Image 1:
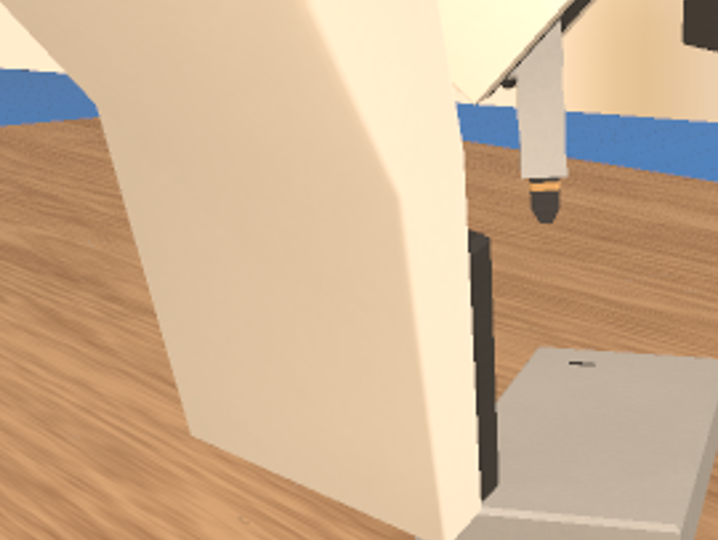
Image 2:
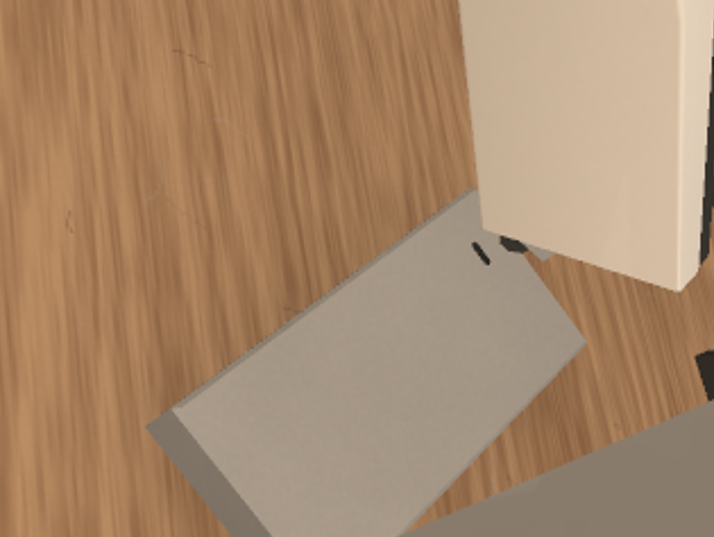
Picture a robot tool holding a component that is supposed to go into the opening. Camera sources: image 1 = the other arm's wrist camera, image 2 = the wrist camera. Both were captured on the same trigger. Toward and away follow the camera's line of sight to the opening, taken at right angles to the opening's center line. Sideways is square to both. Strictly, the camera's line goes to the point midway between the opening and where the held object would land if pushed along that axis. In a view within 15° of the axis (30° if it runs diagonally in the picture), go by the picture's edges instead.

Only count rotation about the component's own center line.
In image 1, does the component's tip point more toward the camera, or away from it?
away

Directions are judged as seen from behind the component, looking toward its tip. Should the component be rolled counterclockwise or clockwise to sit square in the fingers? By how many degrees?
15° clockwise
